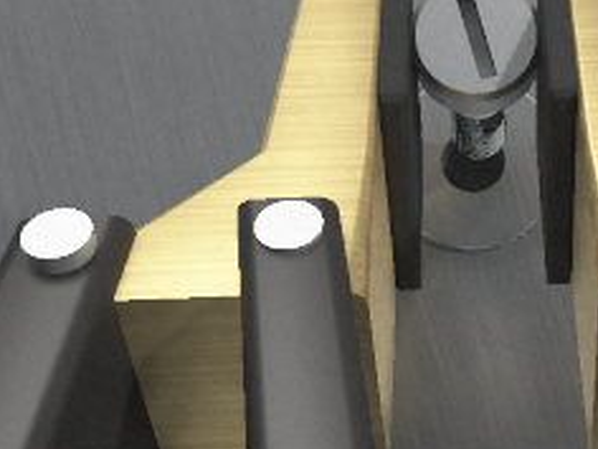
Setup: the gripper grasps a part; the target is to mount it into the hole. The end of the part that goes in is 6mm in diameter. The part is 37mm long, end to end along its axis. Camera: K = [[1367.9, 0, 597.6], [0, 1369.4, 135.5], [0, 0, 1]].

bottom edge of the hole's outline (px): (472, 192)
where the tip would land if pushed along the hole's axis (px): (481, 146)
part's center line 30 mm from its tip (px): (477, 59)
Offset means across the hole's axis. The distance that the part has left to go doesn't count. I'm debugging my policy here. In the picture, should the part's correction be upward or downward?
Downward
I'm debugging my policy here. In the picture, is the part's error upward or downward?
Upward
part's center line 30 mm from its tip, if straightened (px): (468, 60)
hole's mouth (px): (473, 161)
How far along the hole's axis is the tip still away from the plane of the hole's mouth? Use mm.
Unclear from nearly end-on: roughly 0 to 13 mm. A side view would help.
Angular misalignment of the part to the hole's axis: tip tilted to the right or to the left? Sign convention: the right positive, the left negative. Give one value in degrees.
-2
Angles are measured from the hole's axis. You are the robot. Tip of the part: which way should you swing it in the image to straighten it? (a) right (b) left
a
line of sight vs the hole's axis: 12°
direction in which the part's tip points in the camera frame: [-0.08, 0.22, 0.97]
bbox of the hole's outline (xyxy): [441, 130, 505, 192]
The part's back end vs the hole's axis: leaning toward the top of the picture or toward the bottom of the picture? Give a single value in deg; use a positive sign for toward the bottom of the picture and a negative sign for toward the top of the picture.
0
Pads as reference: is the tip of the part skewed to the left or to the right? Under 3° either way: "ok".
ok
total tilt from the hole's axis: 2°
